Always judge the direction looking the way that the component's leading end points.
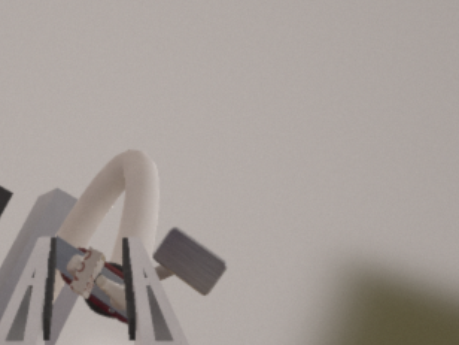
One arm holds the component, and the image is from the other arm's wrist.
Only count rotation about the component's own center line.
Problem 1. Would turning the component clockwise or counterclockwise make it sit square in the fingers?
Counterclockwise

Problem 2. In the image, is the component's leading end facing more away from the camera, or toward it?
Toward
